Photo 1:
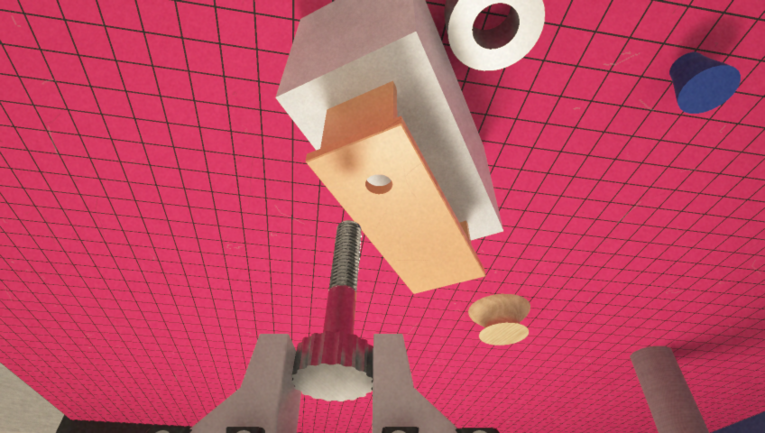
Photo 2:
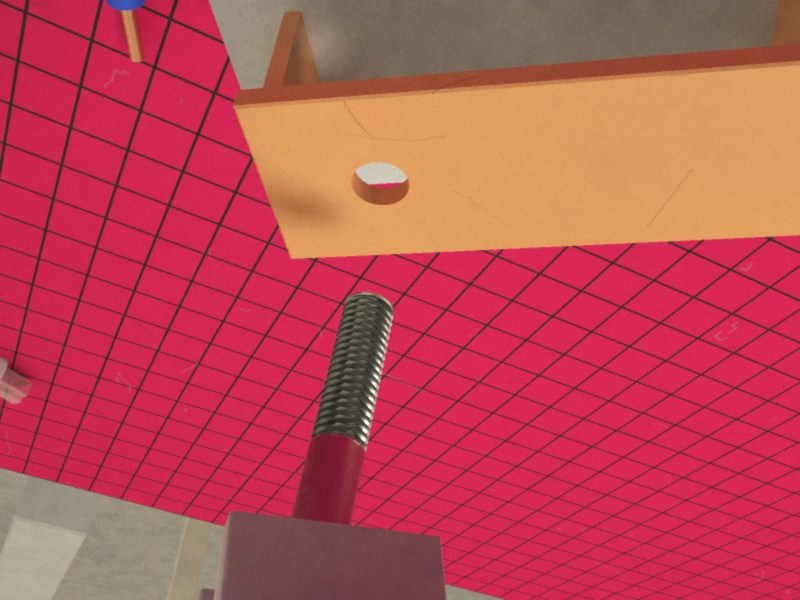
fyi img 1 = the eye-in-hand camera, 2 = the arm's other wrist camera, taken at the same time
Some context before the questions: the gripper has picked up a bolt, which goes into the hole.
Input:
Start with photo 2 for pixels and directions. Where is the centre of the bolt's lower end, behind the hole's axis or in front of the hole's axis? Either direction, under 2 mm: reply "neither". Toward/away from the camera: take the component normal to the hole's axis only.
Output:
behind
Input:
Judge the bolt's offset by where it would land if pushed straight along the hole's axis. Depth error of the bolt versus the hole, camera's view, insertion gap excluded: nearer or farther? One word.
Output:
farther
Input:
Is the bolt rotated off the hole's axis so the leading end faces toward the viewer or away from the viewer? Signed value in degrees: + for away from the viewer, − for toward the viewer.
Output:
0
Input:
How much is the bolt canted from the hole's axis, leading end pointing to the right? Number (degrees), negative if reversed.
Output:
4
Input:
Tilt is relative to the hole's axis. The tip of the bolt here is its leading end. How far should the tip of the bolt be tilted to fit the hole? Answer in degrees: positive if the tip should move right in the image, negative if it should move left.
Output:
-4°
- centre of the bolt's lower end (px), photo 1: [349, 228]
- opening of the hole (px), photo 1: [378, 184]
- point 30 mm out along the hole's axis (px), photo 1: [377, 256]
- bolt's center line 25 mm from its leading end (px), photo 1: [342, 293]
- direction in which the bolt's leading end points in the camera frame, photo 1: [0.02, -0.69, 0.72]
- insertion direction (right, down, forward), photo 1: [0.01, -0.74, 0.67]
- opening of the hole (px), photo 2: [380, 184]
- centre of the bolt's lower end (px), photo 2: [369, 306]
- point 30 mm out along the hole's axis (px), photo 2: [360, 336]
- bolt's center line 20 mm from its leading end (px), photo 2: [344, 416]
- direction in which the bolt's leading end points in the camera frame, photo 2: [0.15, -0.77, 0.62]
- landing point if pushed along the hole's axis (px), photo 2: [379, 225]
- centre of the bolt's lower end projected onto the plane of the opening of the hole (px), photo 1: [352, 189]
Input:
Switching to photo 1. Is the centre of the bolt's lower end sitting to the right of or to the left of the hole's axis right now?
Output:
left
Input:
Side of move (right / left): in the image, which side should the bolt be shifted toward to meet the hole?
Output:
Right
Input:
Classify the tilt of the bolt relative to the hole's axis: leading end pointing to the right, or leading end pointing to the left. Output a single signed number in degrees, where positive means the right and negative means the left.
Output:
1
